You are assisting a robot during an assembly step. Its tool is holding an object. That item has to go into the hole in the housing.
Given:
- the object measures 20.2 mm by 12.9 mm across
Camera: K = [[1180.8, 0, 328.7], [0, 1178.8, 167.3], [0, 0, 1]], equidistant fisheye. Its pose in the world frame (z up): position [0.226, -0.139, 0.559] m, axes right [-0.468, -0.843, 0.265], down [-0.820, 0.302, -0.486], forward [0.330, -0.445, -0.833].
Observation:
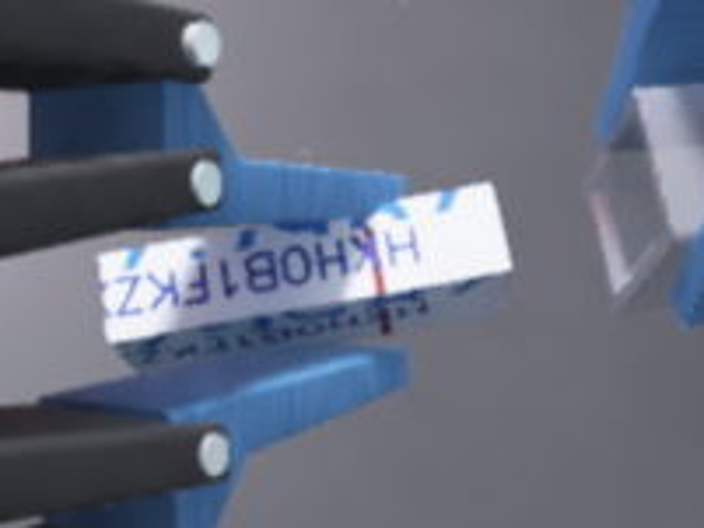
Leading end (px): (496, 251)
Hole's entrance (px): (624, 209)
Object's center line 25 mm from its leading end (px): (329, 282)
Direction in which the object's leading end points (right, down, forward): [0.98, -0.18, 0.00]
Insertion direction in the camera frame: [0.99, -0.10, 0.10]
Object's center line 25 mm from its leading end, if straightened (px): (328, 269)
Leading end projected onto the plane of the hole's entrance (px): (607, 237)
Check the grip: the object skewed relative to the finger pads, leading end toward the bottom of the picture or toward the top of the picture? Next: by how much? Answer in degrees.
9 degrees up
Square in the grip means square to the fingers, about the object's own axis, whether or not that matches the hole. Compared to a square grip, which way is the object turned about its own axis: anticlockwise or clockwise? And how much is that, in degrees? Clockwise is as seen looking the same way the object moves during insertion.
24 degrees anticlockwise
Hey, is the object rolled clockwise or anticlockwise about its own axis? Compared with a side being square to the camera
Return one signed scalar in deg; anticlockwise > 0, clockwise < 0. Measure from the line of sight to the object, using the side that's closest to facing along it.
20
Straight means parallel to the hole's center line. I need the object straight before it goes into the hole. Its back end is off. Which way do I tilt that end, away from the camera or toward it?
Toward the camera.
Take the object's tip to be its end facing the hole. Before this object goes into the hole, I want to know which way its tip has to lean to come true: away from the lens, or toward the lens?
Away from the lens
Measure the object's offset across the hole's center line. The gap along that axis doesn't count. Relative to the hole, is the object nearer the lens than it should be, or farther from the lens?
Farther
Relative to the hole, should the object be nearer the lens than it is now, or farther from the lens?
Nearer
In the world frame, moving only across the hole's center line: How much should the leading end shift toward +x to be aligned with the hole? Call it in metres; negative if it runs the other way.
0.0008
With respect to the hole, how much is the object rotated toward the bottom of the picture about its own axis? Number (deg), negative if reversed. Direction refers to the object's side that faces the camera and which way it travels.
1
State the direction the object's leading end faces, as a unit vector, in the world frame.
[-0.31, -0.88, 0.35]
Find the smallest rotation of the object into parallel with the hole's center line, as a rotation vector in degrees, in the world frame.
[7, -3, -1]
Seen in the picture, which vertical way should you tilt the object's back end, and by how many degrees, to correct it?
Up, 4°
